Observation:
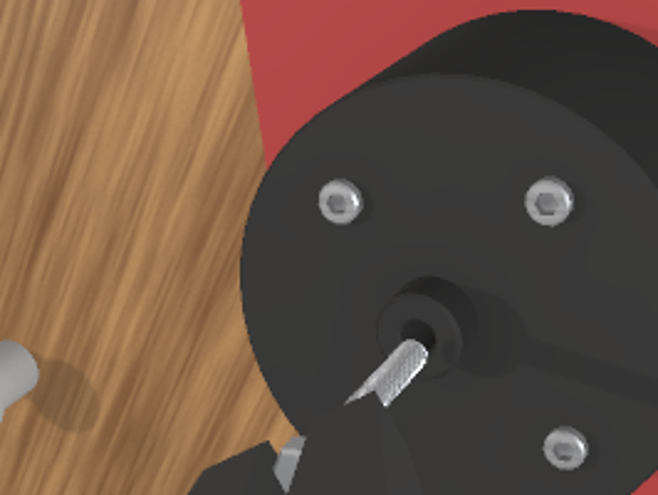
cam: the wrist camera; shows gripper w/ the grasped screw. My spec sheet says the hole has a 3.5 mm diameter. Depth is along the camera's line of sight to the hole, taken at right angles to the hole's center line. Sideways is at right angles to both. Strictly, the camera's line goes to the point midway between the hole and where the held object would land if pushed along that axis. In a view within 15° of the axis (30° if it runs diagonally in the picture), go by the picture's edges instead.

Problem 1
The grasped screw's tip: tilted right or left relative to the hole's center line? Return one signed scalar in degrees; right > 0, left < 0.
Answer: 0

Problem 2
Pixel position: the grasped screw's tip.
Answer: (413, 354)

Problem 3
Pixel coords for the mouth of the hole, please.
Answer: (416, 339)

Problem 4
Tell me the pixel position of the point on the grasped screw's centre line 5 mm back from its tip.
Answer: (392, 376)

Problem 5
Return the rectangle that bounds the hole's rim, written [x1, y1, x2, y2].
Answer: [399, 321, 434, 356]

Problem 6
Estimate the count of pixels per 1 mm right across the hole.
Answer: 10.5

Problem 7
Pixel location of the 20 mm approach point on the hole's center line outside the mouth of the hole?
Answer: (327, 431)

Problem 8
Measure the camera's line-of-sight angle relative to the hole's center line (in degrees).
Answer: 33

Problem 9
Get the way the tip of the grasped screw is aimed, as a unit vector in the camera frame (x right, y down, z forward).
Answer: [0.44, -0.49, 0.75]

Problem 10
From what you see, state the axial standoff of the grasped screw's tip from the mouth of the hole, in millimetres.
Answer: 2.7

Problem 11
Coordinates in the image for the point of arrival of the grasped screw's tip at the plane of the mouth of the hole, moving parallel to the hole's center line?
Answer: (424, 342)
